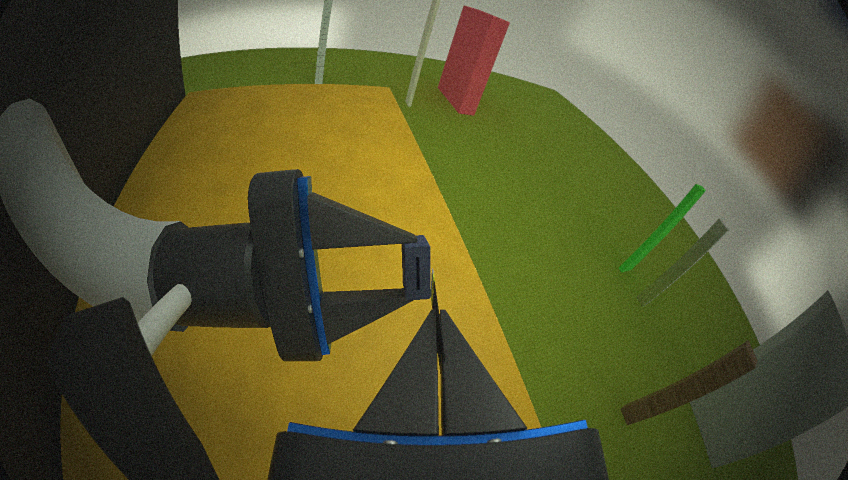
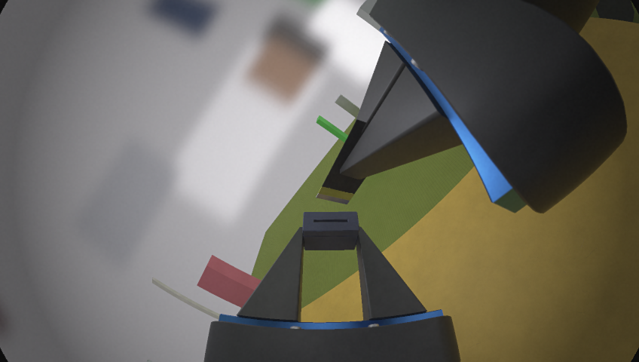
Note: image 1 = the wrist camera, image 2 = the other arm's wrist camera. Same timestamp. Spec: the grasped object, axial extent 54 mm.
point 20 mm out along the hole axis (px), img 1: (423, 289)
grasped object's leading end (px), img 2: (331, 200)
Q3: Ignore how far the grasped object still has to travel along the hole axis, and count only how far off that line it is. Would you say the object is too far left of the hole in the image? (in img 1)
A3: No
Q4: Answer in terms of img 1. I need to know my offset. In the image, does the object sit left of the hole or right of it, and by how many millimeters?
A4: Right of it, 5.5 mm
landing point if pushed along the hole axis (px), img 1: (428, 274)
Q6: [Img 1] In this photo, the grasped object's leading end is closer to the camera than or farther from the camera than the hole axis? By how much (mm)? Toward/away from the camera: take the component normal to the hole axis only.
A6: farther, 2.2 mm
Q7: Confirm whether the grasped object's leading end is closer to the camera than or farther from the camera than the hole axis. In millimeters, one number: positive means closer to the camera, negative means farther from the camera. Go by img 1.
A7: -2.2
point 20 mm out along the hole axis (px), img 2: (332, 197)
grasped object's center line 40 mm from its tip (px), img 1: (439, 342)
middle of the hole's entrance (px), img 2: (330, 220)
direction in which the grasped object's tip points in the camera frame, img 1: [-0.07, -0.57, 0.82]
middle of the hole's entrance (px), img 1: (417, 274)
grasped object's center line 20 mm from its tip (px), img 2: (345, 178)
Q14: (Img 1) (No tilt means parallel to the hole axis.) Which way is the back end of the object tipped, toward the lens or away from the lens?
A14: Away from the lens
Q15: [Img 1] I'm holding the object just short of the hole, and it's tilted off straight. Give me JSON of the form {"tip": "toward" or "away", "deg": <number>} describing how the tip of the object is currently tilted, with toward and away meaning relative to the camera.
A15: {"tip": "toward", "deg": 17}
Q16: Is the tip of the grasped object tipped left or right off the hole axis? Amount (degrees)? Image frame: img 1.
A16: right, 10 deg
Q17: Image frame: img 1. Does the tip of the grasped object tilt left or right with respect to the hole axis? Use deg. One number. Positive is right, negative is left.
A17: +10
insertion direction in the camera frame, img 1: [-0.15, -0.27, 0.95]
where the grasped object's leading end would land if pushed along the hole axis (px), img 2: (331, 213)
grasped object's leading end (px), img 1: (431, 281)
